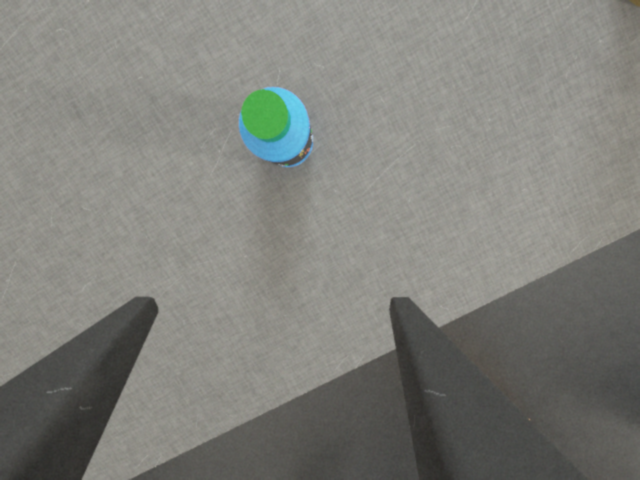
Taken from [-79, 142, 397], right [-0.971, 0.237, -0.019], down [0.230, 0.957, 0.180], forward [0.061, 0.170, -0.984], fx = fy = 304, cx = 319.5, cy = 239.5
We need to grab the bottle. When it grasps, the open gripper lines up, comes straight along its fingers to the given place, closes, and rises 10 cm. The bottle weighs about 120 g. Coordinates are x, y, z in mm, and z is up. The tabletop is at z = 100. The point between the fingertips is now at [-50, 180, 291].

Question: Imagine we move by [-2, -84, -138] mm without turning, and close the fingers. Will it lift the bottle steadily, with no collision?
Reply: Yes.
